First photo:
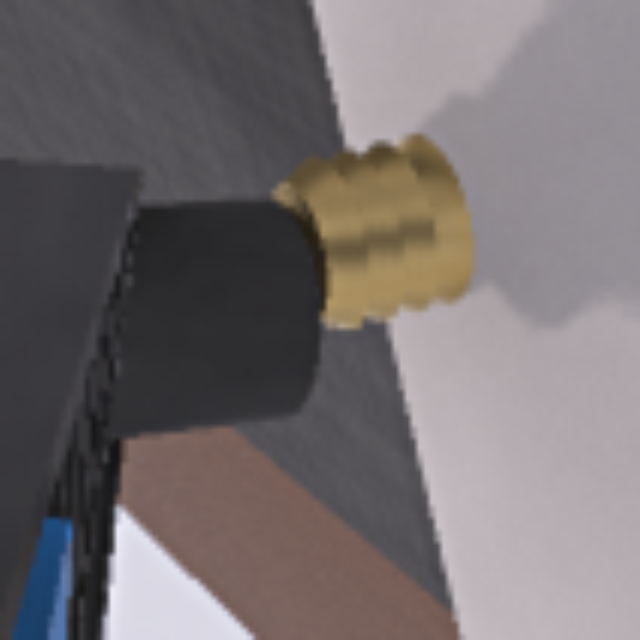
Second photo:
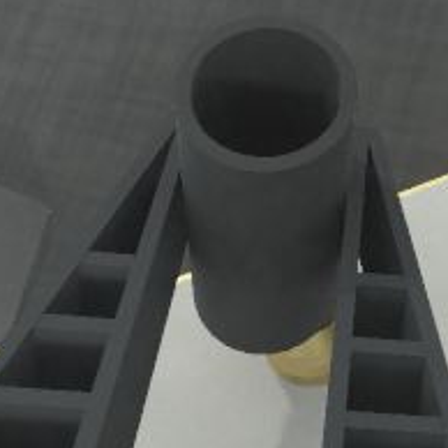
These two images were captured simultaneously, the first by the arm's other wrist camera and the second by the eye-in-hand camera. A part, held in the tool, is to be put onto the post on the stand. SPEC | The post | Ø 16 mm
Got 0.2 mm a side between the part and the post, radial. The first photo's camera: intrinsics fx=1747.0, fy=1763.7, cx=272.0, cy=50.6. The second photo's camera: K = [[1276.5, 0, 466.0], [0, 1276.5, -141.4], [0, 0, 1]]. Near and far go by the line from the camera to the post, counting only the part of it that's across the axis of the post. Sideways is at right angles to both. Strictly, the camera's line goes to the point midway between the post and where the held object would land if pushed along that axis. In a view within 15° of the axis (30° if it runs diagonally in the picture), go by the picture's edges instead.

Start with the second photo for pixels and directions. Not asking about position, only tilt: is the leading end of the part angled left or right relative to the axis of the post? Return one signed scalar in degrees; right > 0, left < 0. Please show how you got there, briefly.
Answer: Leading end at x=266, y=283
30 mm back along its center line: x=266, y=176
If it were straight, that would be at x=226, y=174
The difference has a component of 38.0 px right
At about 8.58 px/mm, that's 38.0 / 8.58 = 4.4 mm
Its rear end leans asin(4.4 / 30) = 8° that way, so its leading end points left
So: -8
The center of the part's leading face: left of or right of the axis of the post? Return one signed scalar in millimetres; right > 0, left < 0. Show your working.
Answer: Leading end at x=266, y=283, post at x=303, y=291
Gap along the axis ≈ 2.7 mm
Pushed straight on, it lands at x=269, y=292
Its miss has a component of 32.1 px left
Scale that way ≈ 7.44 px/mm
Offset = 32.1 / 7.44 = 4.3 mm
So: -4.3
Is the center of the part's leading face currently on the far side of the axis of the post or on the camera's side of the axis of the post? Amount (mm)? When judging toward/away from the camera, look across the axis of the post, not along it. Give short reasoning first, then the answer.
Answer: The second photo: leading end at x=266, y=283, post at x=303, y=291
The first photo: leading end at x=275, y=307, post at x=298, y=251
Let g be the gap along the axis, d the offset away from the second photo's camera, and s the offset to the right in the second photo
s ≈ -4.3 mm
In the second photo it looks 2.8 mm out along the axis: 0.44 g + 0.9 d + 0.02 s = 2.8
In the first photo it looks 3.2 mm out along the axis: 0.93 g + 0.36 d = 3.2
Solving: g = 2.7 mm, d = 1.9 mm
So: 1.9 mm to the far side
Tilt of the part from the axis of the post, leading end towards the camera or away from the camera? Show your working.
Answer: Leading end at x=266, y=283
30 mm back along its center line: x=266, y=176
If it were straight, that would be at x=226, y=174
The difference has a component of 14.7 px towards the camera
At about 7.22 px/mm, that's 14.7 / 7.22 = 2.0 mm
Its rear end leans asin(2.0 / 30) = 4° that way, so its leading end points away from the camera
So: Away
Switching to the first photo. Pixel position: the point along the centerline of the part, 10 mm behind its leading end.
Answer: x=171, y=316
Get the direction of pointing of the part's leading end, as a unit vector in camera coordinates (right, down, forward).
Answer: [0.91, -0.02, 0.41]
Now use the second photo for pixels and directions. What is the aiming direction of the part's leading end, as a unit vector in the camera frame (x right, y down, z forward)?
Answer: [-0.12, 0.67, 0.73]
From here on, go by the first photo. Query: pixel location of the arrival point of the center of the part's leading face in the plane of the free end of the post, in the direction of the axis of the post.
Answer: x=301, y=300
